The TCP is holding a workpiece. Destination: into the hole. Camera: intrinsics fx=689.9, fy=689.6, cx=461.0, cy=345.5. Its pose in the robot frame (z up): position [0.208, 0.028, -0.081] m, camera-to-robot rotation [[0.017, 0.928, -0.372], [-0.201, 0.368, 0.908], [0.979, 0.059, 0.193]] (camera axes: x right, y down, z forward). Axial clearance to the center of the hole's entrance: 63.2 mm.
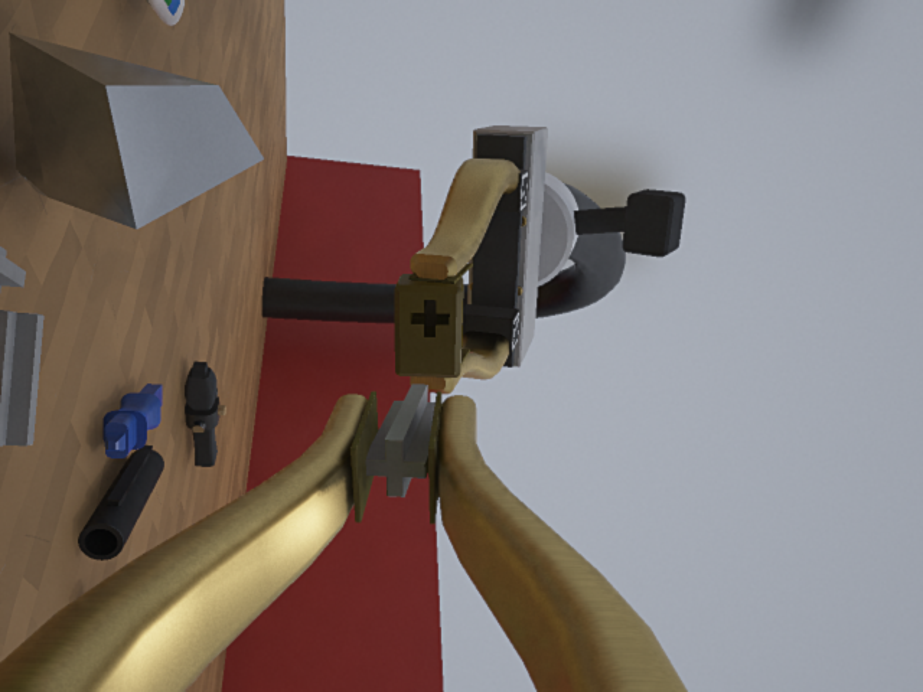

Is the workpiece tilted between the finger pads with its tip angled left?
no
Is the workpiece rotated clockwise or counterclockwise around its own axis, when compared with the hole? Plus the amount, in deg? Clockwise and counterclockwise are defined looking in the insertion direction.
counterclockwise, 2°
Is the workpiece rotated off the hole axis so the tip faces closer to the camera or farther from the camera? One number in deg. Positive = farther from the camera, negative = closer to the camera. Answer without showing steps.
1
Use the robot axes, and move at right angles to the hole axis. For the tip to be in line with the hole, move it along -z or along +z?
-z
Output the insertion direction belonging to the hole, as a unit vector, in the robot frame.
[-0.67, 0.72, 0.19]
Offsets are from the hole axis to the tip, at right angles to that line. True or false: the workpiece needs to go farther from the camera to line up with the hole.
False
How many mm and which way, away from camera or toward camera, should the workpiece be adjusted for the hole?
1.1 mm toward the camera.
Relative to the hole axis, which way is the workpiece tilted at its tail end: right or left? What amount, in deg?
left, 5°
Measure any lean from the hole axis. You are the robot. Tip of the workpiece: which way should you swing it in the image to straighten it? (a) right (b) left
b
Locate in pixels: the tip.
[420, 408]
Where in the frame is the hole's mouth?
[429, 318]
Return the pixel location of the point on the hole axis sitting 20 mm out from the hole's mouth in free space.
[425, 339]
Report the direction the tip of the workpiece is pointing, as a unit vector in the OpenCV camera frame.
[0.11, -0.31, 0.94]
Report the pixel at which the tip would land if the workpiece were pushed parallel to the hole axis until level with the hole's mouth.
[436, 323]
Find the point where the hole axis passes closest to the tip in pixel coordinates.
[411, 402]
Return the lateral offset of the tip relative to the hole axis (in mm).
2.6 mm
